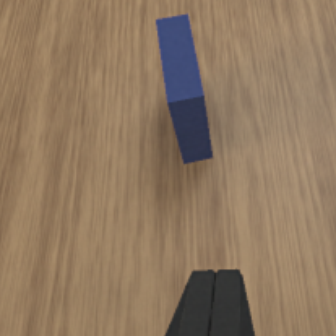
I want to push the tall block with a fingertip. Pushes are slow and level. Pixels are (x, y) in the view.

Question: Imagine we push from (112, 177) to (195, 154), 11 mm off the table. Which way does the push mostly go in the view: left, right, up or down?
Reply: right

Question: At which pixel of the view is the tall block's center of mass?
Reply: (185, 92)

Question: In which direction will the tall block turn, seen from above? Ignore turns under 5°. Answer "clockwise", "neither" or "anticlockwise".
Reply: anticlockwise
